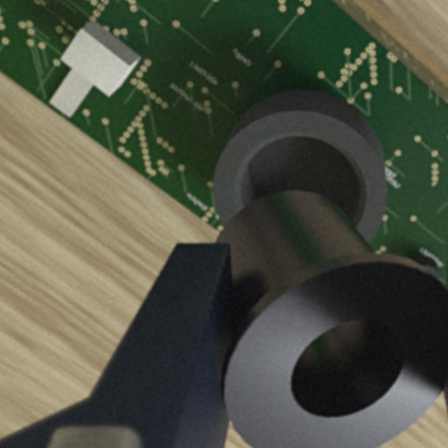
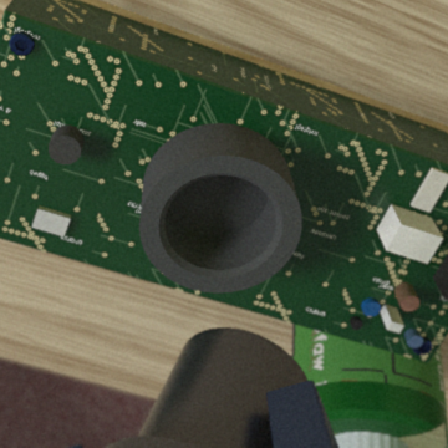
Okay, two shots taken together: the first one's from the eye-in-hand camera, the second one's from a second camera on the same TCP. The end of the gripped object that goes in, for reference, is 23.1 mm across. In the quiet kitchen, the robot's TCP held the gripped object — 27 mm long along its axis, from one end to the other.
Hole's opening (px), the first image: (300, 196)
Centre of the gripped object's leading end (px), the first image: (284, 259)
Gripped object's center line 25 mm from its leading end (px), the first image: (343, 360)
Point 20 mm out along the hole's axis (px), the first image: (293, 240)
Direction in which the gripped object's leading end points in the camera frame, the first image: [-0.35, -0.51, 0.79]
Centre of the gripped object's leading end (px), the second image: (243, 381)
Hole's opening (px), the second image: (221, 227)
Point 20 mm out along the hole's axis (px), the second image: (227, 288)
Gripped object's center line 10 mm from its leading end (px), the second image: (224, 430)
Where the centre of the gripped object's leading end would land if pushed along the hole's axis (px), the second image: (228, 246)
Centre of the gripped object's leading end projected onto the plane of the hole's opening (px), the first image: (299, 170)
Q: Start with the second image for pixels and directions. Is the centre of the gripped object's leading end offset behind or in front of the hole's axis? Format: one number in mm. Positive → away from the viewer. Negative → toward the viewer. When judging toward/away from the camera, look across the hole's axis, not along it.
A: +5.2
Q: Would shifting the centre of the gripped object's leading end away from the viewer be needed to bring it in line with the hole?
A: No
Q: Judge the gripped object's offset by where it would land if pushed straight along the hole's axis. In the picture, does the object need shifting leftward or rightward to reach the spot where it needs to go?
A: It needs shifting leftward.
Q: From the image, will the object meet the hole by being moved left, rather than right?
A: Yes
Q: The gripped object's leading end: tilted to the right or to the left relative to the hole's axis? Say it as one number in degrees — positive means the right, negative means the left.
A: +22
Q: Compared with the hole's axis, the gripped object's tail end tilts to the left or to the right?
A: Left
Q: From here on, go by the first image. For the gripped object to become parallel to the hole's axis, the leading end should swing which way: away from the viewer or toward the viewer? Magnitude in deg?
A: Away, 1°
